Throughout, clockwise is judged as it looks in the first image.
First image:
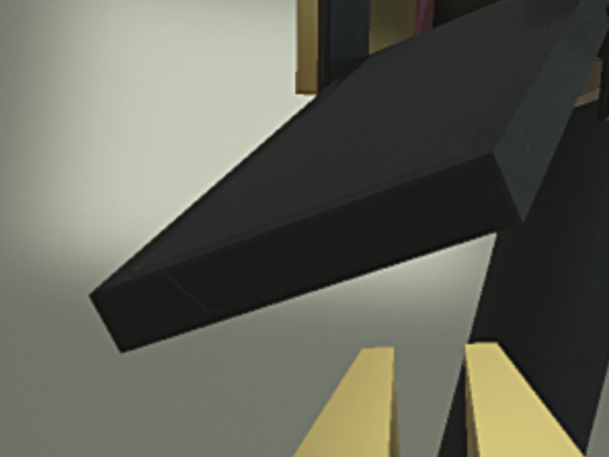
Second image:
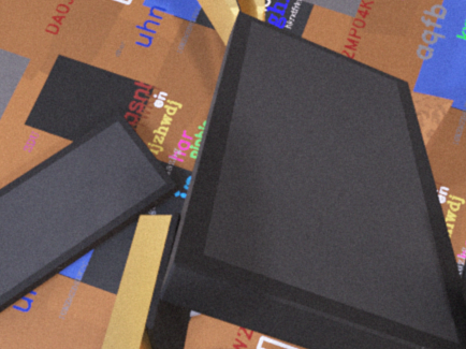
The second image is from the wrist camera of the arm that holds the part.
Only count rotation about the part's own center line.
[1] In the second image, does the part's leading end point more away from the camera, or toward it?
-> away
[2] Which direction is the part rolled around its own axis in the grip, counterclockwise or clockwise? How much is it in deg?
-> counterclockwise, 25°
